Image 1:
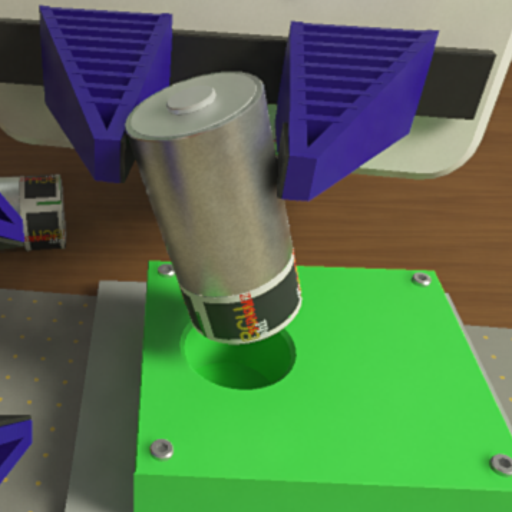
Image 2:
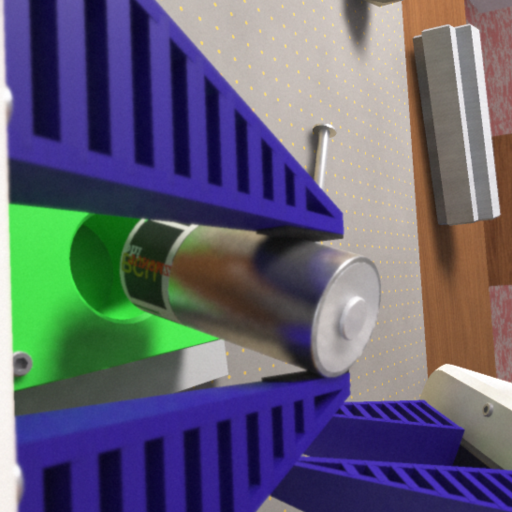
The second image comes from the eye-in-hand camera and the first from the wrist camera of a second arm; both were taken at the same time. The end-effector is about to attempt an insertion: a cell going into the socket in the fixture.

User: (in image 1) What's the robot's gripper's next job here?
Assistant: Tilt the cell's rear end 18° to the right, pivoting on its tip. Then slide it straight in.
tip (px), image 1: (244, 305)
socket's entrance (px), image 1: (237, 346)
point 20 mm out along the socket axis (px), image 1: (248, 284)
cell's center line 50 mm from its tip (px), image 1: (191, 103)
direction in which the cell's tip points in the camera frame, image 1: [0.30, 0.72, 0.63]
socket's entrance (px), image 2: (125, 264)
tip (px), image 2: (168, 260)
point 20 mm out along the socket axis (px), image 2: (189, 258)
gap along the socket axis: 14 mm
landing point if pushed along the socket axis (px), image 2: (125, 264)
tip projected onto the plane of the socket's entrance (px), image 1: (238, 346)
